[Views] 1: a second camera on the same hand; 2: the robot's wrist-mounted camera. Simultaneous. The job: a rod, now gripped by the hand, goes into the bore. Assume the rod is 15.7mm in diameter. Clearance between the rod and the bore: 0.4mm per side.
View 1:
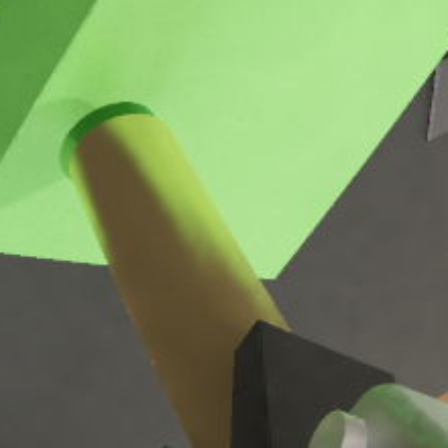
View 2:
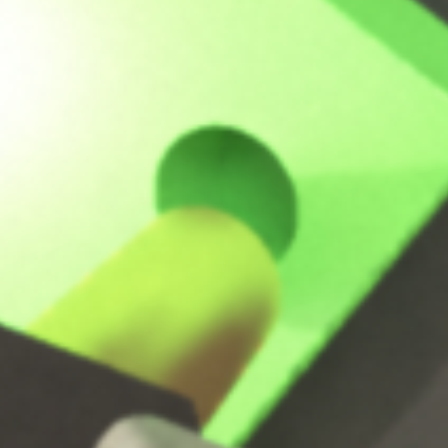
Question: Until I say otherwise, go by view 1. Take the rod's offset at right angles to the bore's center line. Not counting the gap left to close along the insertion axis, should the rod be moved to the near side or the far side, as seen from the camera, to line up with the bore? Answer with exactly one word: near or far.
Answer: far
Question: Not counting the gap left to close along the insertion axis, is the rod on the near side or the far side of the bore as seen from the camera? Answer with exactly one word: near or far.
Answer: near
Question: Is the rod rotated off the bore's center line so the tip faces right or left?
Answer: right
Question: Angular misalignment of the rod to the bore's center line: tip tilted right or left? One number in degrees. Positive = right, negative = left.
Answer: 4
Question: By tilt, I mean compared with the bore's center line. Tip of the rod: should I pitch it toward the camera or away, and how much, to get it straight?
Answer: Toward, 3°
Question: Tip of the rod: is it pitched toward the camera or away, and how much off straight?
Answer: Away, 3°
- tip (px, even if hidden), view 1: (120, 151)
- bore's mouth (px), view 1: (110, 145)
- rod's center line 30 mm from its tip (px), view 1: (202, 313)
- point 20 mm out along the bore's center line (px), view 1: (168, 237)
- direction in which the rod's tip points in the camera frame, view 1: [-0.43, -0.51, 0.74]
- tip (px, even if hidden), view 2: (207, 280)
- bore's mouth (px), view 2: (223, 201)
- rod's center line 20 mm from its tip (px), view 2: (138, 355)
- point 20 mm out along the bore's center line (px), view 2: (142, 251)
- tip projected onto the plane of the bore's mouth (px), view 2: (235, 259)
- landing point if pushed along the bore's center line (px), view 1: (99, 118)
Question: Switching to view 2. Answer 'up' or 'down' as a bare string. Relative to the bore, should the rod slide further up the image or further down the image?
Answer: up
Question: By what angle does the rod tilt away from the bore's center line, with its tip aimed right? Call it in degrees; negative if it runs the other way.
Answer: -5
